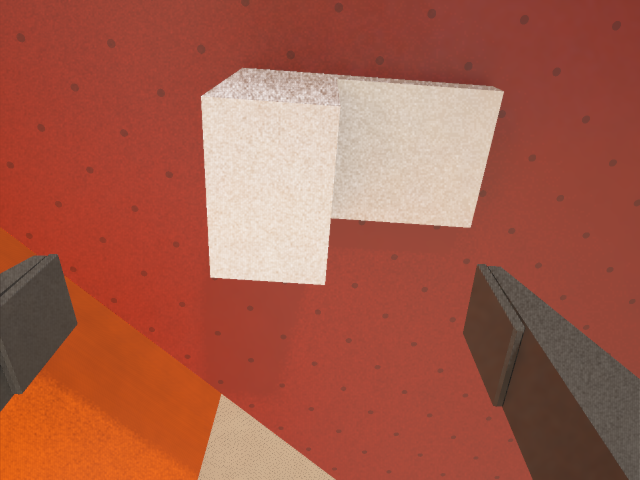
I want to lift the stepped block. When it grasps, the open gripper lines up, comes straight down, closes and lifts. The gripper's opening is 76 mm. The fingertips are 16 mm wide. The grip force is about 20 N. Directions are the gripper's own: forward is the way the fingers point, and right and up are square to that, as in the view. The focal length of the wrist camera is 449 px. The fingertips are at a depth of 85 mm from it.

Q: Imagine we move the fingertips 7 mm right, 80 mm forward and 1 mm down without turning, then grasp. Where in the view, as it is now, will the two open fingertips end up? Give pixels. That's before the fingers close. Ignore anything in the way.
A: [206, 166] and [423, 170]

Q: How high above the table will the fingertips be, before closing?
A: 40 mm

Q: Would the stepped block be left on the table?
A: No
